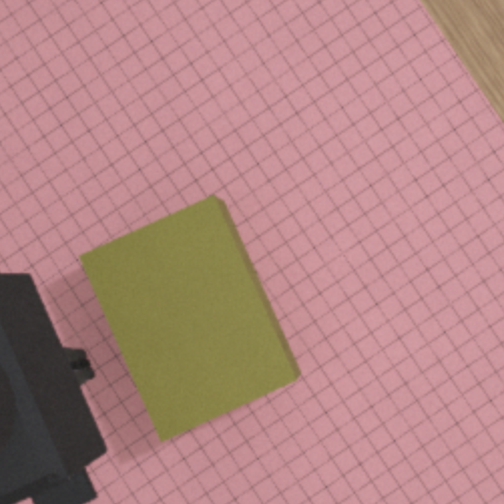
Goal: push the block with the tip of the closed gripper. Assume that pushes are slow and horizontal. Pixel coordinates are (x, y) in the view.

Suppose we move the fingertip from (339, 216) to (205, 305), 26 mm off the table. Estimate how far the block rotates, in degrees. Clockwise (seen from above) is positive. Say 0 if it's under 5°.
0
